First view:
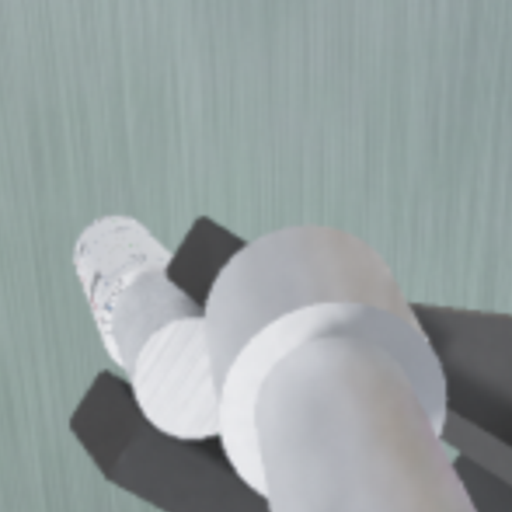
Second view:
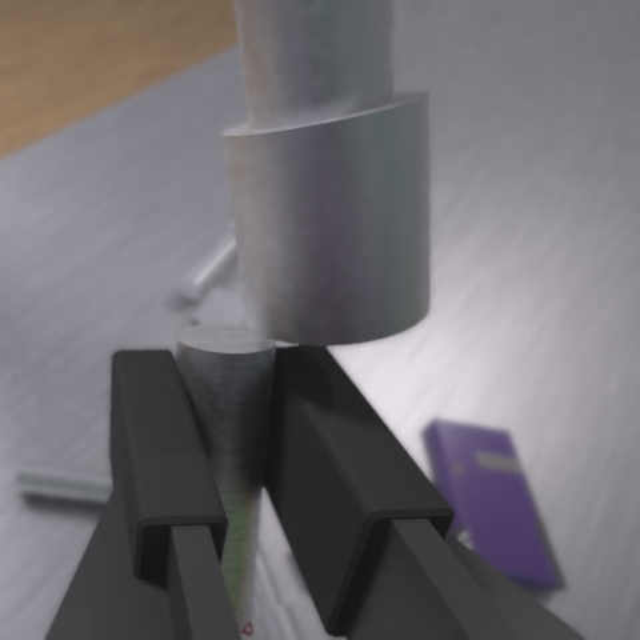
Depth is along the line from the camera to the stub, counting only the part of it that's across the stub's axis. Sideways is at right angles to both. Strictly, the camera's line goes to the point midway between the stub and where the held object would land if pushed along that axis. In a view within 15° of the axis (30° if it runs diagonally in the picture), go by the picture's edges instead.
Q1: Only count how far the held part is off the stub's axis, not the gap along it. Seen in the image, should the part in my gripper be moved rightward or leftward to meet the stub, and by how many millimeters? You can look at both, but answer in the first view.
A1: Leftward, 10.8 mm

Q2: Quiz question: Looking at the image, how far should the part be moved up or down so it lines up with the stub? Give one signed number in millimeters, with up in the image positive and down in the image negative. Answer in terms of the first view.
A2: -6.8 mm

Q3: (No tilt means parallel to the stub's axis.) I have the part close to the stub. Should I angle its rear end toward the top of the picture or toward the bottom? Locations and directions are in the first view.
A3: Top

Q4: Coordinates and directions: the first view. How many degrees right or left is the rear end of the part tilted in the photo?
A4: 3° left.
